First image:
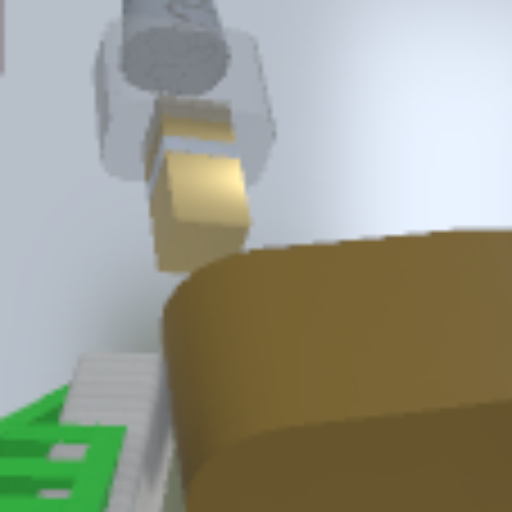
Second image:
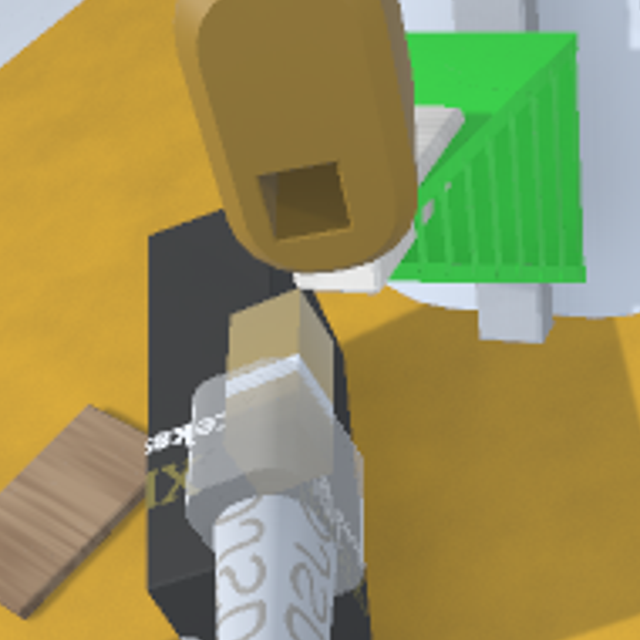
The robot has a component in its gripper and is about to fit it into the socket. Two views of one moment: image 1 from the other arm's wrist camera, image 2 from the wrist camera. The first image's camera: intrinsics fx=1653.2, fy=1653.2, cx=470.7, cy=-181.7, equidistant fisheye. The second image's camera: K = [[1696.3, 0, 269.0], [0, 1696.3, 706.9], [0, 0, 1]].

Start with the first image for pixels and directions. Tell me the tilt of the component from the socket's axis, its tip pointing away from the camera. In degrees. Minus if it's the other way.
0

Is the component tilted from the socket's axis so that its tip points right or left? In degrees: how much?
0 degrees

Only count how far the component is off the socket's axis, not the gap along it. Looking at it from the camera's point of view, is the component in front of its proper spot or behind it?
behind

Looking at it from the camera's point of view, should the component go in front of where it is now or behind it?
front

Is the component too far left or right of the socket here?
left

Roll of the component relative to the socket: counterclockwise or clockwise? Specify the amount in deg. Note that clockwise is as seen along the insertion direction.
counterclockwise, 14 degrees
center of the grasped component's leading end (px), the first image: (204, 250)
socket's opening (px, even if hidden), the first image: (276, 314)
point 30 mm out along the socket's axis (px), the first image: (229, 75)
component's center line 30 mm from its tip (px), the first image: (171, 31)
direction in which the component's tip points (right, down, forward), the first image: [0.23, 0.52, -0.82]
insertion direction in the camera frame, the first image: [0.23, 0.52, -0.82]
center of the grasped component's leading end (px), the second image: (282, 327)
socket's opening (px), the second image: (304, 203)
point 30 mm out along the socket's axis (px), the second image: (299, 444)
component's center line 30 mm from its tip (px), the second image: (274, 588)
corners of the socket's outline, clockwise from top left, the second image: (257, 177), (336, 163), (351, 228), (275, 242)
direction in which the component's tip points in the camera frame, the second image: [0.03, -0.80, 0.60]
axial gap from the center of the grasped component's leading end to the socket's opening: 10 mm
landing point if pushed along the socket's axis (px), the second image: (285, 250)
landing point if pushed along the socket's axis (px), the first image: (219, 342)

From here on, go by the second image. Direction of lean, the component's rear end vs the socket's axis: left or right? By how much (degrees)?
0 degrees
